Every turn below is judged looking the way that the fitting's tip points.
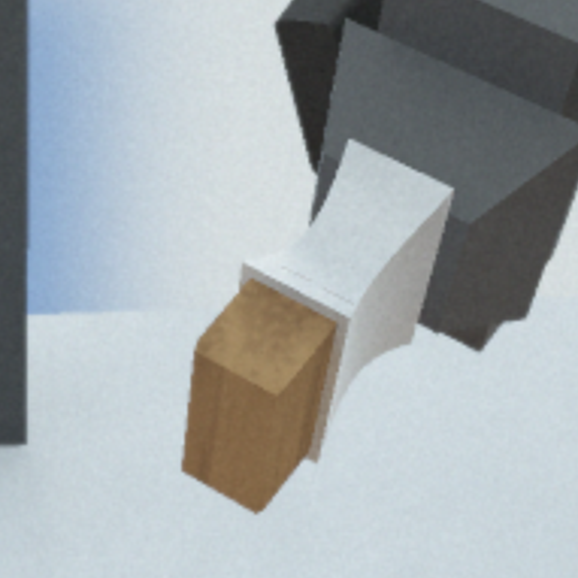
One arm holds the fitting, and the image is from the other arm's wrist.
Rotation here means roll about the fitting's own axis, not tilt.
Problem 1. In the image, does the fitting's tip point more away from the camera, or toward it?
toward
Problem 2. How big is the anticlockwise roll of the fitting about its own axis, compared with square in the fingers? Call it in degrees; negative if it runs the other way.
21.5
